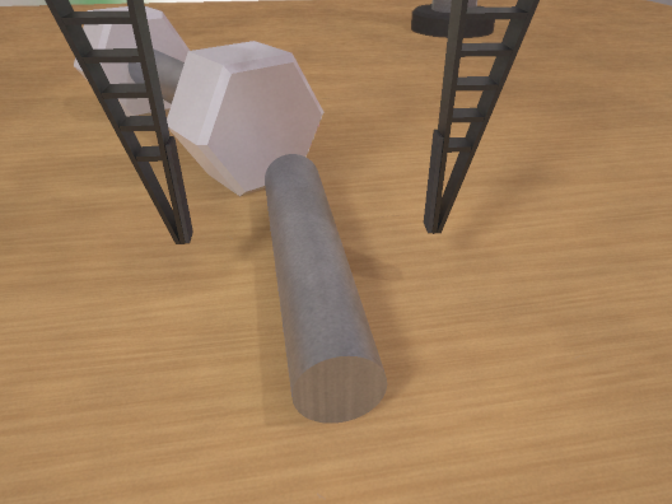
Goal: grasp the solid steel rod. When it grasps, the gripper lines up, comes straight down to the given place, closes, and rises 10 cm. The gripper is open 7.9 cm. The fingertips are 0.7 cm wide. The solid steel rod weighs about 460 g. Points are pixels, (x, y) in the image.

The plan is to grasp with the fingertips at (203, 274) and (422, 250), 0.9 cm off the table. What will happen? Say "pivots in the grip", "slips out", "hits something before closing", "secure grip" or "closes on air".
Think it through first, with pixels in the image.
Way in: clear.
The fingers overlap it by 1.5 cm from their tips.
Width at the pads: 2.4 cm
Once gripped, the pads press on it head-on.
Weight: about 460 g
Center of mass: (309, 256), 0.1 cm horizontally from the middle of where it's gripped
The pads can hold that.
Answer: secure grip
